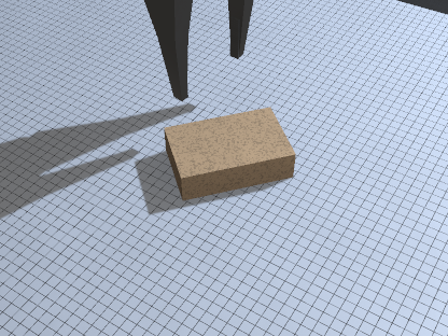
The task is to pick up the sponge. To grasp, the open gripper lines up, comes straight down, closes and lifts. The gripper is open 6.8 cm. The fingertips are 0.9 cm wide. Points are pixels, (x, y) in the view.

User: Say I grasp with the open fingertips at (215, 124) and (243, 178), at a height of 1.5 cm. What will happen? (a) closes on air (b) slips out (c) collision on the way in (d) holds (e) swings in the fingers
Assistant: d
